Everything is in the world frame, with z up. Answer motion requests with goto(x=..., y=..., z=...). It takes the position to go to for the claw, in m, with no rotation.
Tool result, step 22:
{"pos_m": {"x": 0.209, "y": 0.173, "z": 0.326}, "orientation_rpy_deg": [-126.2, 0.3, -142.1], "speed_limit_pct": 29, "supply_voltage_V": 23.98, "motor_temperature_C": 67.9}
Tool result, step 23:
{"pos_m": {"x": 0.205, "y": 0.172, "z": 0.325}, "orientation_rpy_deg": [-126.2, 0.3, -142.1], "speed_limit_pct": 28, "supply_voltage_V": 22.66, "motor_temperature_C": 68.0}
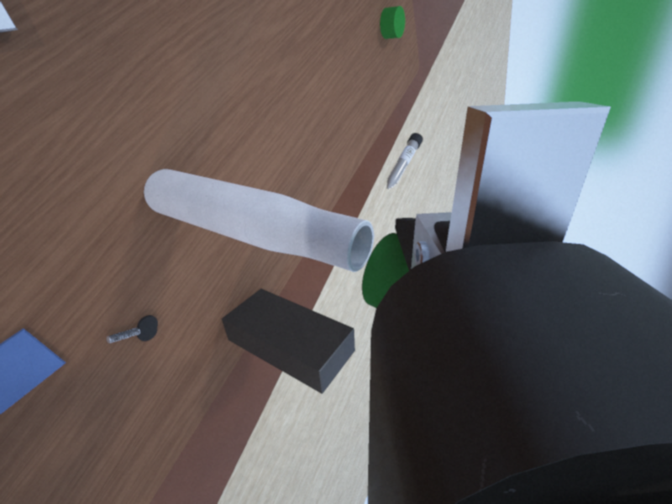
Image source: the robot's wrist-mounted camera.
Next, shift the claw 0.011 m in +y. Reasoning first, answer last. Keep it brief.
Now at {"x": 0.205, "y": 0.172, "z": 0.325}
Move by {"x": 0.000, "y": 0.011, "z": 0.000}
x: 0.205 + 0.000 = 0.205
y: 0.172 + 0.011 = 0.183
z: 0.325 + 0.000 = 0.325
Answer: goto(x=0.205, y=0.183, z=0.325)

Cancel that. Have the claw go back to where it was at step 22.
goto(x=0.209, y=0.173, z=0.326)
